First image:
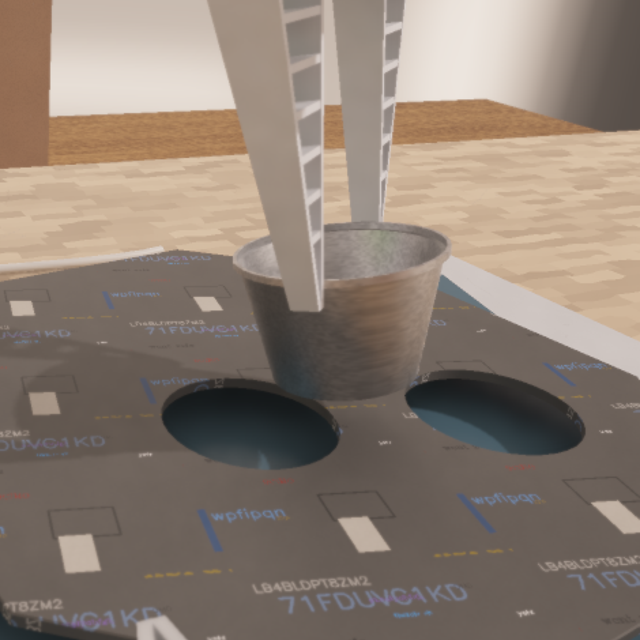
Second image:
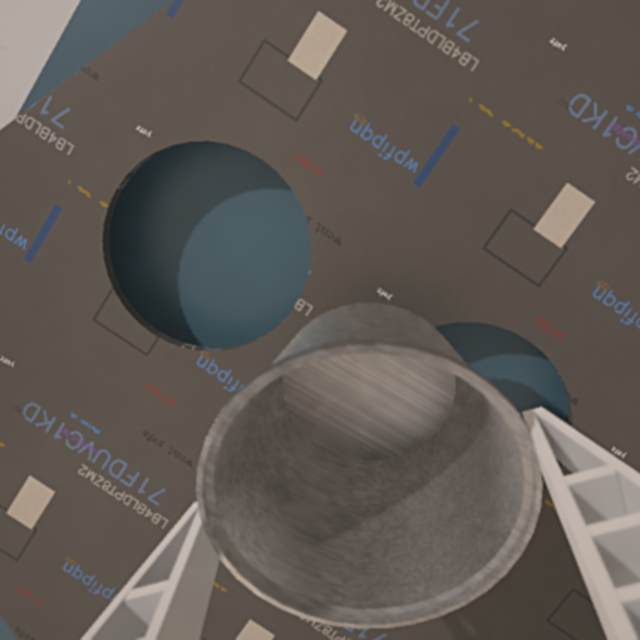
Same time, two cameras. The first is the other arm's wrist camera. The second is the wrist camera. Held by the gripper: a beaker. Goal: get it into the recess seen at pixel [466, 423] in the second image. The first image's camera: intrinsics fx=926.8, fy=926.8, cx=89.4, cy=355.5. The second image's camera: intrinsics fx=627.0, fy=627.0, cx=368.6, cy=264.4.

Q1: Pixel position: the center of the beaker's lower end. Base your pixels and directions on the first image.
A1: (343, 371)

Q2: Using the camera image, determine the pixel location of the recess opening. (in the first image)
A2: (249, 420)

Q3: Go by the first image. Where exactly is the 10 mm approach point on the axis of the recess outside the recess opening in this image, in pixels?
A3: (253, 390)

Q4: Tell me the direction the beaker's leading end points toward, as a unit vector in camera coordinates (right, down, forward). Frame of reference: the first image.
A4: [0.14, 0.93, 0.35]

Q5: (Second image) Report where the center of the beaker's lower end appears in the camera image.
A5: (369, 385)

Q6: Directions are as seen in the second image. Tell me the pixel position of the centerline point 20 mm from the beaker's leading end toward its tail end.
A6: (369, 438)

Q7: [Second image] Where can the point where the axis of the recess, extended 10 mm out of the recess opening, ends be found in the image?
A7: (470, 440)

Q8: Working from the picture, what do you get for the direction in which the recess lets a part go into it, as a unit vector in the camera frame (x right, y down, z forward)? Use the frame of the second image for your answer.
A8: [0.06, -0.14, 0.99]

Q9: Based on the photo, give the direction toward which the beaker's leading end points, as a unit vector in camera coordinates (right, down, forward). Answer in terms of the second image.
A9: [0.00, -0.34, 0.94]

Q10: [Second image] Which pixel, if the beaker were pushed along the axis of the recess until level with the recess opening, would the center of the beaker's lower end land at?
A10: (372, 366)

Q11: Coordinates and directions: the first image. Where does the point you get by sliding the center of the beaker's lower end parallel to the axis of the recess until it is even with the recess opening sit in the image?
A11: (335, 413)

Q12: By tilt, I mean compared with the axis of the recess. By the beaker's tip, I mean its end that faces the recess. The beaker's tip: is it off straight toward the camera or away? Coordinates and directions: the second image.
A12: Toward, by 12°.

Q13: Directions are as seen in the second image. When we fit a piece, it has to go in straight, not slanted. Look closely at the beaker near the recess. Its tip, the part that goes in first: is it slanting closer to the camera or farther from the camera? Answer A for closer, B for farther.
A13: A

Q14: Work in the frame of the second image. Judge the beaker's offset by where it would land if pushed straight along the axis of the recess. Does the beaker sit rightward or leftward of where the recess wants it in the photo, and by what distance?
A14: Leftward, 22.4 mm

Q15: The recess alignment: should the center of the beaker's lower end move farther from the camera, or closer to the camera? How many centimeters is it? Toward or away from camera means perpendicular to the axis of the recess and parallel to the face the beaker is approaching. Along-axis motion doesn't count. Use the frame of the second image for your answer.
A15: 1.56 cm farther
